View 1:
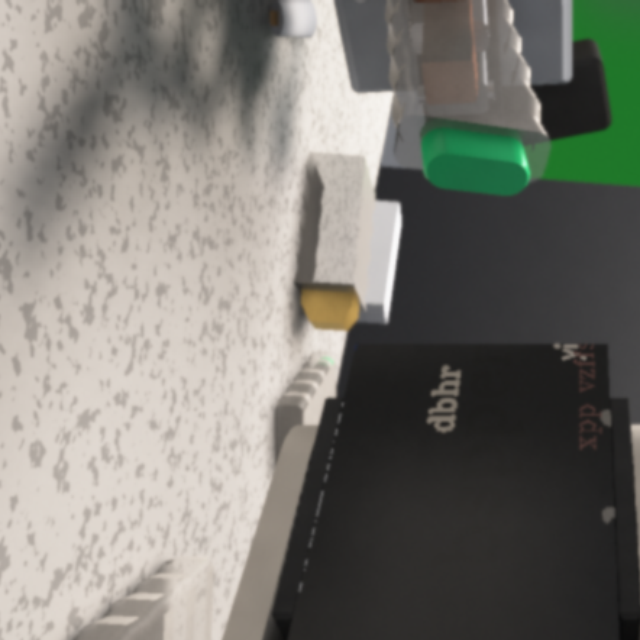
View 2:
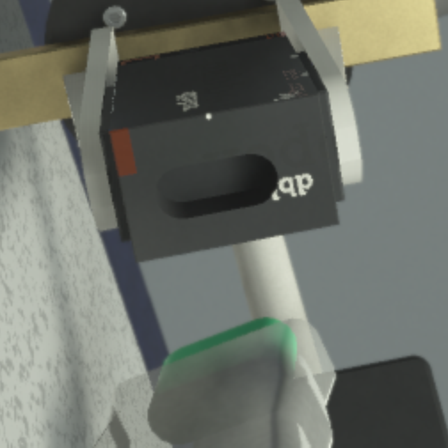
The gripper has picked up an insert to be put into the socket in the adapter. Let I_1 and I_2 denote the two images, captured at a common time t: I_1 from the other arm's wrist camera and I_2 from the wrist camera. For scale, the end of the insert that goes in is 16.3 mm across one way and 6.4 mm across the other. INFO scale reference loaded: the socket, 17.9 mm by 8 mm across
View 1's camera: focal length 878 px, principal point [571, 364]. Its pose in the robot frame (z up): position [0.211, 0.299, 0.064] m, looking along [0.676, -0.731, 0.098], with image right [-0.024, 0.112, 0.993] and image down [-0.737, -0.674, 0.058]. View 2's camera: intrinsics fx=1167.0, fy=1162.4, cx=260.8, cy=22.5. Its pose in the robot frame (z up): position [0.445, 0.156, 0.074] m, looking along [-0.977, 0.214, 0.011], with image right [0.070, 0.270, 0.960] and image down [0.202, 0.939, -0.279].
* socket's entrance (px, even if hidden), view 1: [475, 393]
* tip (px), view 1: [477, 175]
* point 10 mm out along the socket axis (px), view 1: [481, 337]
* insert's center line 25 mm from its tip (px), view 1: [463, 92]
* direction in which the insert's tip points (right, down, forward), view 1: [0.17, 0.71, -0.68]
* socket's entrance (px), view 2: [216, 186]
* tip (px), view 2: [229, 356]
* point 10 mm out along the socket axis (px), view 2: [221, 210]
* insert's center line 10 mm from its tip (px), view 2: [219, 401]
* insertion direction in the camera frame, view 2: [-0.09, -0.20, 0.98]
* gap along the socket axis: 38 mm
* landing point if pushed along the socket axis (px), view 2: [212, 233]
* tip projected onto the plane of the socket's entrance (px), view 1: [455, 356]
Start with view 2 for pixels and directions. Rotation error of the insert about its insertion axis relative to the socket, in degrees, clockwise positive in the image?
-15
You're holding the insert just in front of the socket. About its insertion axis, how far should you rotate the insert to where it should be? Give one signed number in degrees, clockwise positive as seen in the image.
+15°
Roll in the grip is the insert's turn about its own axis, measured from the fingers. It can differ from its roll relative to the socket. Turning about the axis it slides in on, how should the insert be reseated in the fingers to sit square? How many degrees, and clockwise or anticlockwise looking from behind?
15 degrees clockwise
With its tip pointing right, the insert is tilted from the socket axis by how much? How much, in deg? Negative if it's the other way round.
10
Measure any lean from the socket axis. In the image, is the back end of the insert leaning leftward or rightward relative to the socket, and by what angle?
Leftward, 10°
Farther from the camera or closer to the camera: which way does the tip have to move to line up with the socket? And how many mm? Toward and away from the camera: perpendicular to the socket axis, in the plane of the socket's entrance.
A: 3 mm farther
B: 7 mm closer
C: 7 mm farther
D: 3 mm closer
B
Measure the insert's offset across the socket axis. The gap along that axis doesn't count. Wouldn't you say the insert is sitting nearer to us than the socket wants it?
No
